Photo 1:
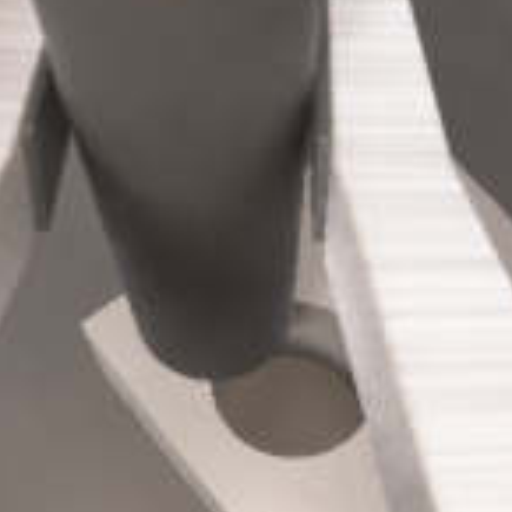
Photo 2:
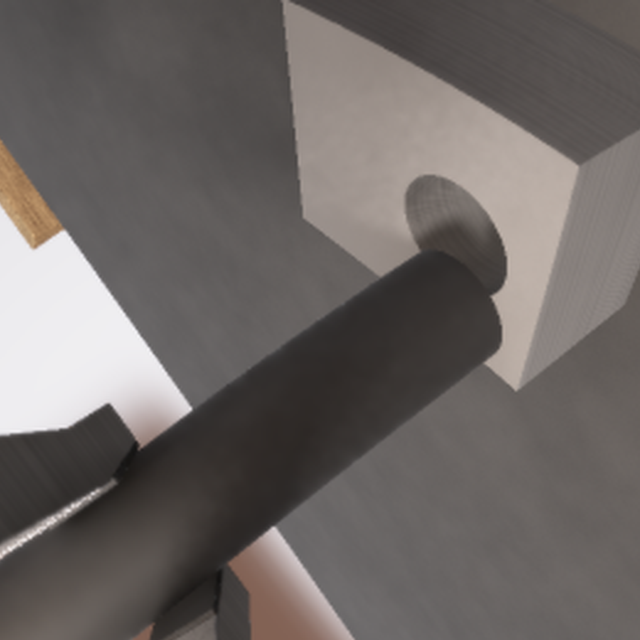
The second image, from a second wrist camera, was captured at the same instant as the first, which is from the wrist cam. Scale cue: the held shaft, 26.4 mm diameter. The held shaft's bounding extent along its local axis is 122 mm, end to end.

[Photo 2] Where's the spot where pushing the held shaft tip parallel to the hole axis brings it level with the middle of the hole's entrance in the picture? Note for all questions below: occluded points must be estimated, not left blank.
[455, 304]
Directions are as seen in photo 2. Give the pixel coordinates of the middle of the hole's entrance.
[454, 237]
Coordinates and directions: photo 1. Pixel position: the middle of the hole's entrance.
[294, 378]
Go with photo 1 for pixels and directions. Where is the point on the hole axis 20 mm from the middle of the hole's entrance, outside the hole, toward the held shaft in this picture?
[298, 347]
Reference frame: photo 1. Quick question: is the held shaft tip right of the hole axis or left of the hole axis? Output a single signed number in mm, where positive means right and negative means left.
-13.1
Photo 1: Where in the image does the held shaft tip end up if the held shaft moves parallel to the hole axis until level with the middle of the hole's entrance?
[213, 306]
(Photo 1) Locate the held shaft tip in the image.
[213, 306]
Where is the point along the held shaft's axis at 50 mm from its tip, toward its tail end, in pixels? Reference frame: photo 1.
[200, 191]
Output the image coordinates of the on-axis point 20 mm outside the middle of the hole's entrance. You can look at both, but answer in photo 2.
[377, 287]
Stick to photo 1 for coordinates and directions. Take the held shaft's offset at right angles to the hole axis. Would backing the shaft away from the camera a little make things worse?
Yes
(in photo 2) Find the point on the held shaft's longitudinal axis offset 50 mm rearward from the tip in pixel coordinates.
[267, 441]
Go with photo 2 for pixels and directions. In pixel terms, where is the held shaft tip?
[455, 304]
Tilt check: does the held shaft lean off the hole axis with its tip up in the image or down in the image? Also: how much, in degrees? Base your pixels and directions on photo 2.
0°
